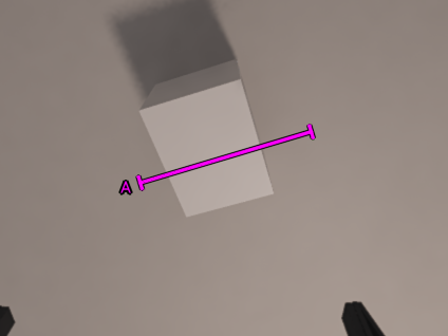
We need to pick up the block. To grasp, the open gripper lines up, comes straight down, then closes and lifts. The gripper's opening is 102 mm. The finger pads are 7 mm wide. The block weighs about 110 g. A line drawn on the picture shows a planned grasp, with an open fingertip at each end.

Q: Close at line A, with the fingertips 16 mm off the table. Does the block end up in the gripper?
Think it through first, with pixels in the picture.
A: Open fingertips: [140, 182] and [311, 131]
Way in: clear.
The fingers overlap it by 29 mm from their tips.
Width at the pads: 46 mm
Once gripped, the pads press on it head-on.
Weight: about 110 g
Center of mass: [212, 136], 17 mm horizontally from the middle of where it's gripped
The pads can hold that.
Answer: Yes
